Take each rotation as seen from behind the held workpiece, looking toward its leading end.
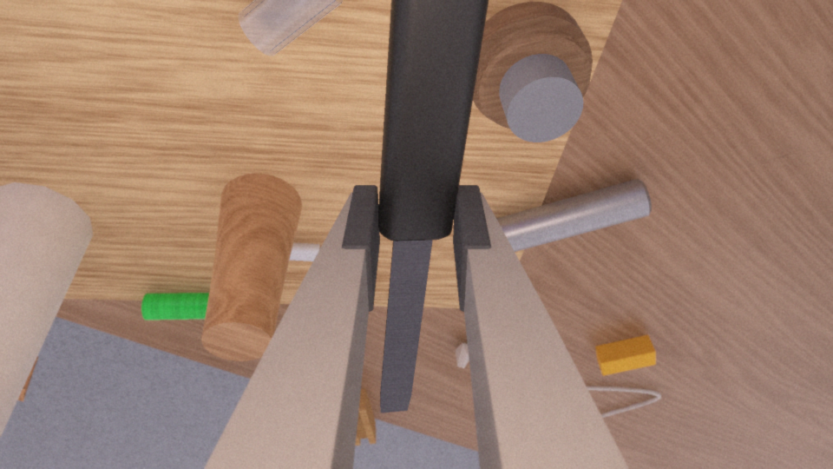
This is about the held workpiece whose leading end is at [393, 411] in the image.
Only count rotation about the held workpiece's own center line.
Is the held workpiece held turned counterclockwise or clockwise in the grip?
counterclockwise

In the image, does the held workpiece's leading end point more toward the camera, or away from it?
away

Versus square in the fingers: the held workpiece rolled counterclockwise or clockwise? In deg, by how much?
counterclockwise, 10°
